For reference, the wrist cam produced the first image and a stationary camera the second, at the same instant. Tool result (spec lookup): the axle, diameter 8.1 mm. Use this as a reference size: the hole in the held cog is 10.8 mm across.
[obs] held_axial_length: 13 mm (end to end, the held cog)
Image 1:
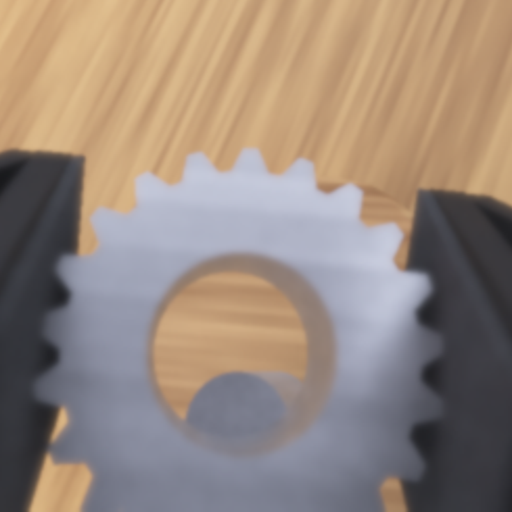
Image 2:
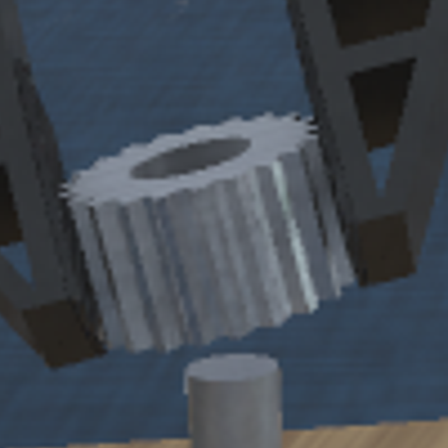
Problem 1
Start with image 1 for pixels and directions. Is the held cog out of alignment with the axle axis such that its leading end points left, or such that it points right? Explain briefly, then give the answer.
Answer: Leading end at (230, 351)
10 mm back along its center line: (239, 350)
If it were straight, that would be at (206, 348)
The difference has a component of 32.6 px right
At about 16.67 px/mm, that's 32.6 / 16.67 = 2.0 mm
Its tail end leans asin(2.0 / 10) = 12° that way, so its leading end points left
=> left
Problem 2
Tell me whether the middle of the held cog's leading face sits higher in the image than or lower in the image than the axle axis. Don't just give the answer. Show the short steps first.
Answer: Leading end at (230, 351), axle at (236, 429)
Gap along the axis ≈ 7.4 mm
Pushed straight on, it lands at (245, 353)
Its miss has a component of 76.0 px up in the image
Scale that way ≈ 14.21 px/mm
Offset = 76.0 / 14.21 = 5.3 mm
=> higher
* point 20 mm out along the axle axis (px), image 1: (185, 452)
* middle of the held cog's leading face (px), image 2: (228, 301)
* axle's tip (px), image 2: (232, 367)
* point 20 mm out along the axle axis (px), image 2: (219, 144)
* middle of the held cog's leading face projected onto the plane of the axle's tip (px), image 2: (233, 385)
